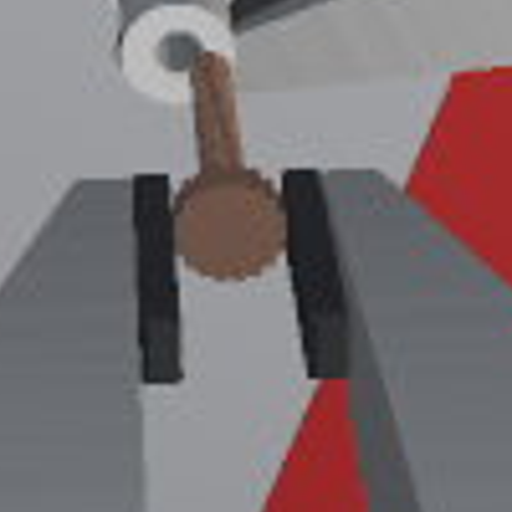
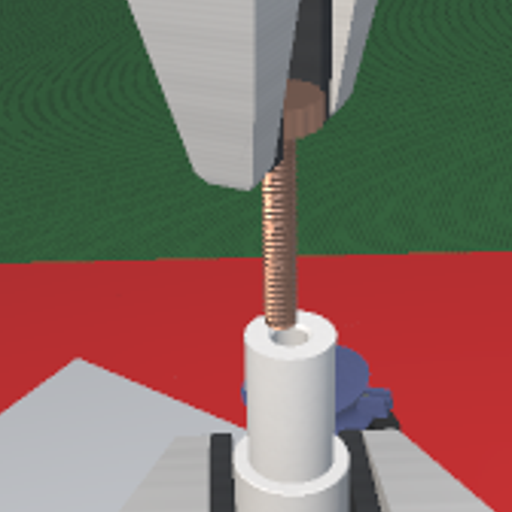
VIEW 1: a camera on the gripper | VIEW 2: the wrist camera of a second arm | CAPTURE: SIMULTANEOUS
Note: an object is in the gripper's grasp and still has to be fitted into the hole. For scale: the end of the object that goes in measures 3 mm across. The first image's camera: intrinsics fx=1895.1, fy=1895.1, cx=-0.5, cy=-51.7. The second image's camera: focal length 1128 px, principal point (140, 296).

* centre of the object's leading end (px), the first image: (209, 68)
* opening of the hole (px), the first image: (177, 54)
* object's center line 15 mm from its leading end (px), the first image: (223, 178)
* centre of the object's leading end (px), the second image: (280, 322)
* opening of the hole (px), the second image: (290, 334)
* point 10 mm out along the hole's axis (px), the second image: (289, 238)
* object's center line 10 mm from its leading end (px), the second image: (279, 222)
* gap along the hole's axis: 2.6 mm
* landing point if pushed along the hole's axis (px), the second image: (281, 346)
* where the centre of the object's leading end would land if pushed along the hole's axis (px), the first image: (207, 52)

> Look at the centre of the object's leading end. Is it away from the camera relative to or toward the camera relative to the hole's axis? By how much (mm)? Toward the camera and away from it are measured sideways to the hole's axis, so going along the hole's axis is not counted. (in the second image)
2.0 mm toward

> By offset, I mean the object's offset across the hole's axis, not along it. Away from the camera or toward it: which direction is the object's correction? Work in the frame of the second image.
Away from the camera.

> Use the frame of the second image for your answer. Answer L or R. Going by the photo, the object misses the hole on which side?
L

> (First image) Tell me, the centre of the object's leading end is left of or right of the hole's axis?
right

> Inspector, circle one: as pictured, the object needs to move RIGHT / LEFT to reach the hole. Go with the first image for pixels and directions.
Left
